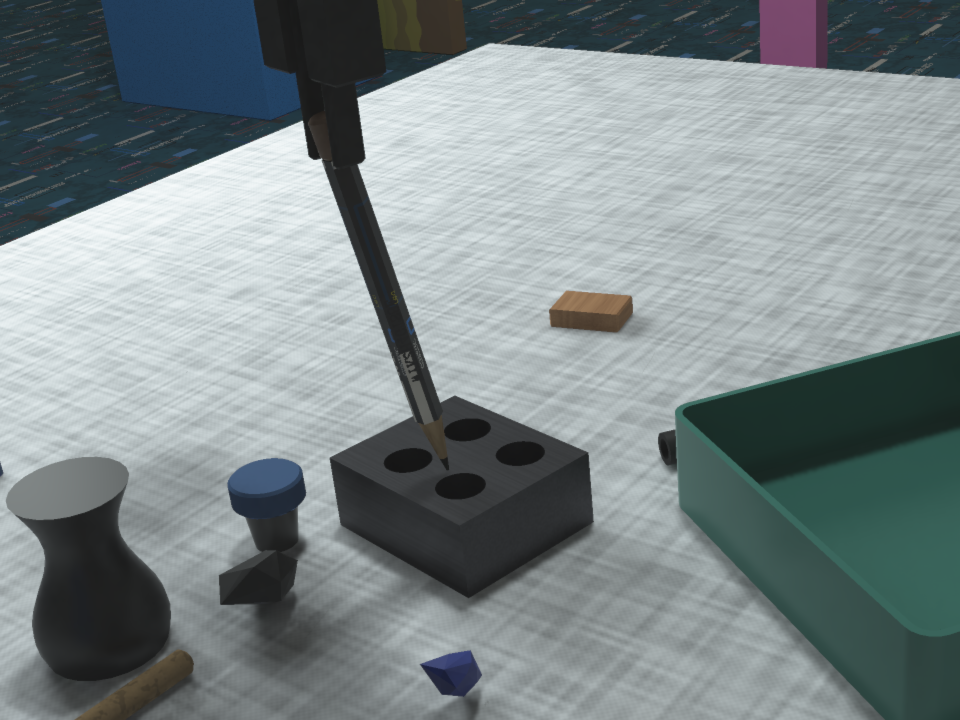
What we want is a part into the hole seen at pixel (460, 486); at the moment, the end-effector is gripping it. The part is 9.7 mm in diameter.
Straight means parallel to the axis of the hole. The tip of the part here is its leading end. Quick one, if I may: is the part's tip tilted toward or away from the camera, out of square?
Away
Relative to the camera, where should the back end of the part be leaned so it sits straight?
Away from the camera
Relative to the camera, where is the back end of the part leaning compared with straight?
Toward the camera
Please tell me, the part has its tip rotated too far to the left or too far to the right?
Too far to the right.
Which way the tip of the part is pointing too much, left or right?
It points too much to the right.
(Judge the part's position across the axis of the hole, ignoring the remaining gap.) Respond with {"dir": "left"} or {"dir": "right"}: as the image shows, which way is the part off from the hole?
{"dir": "left"}
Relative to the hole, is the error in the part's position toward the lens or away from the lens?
Away from the lens
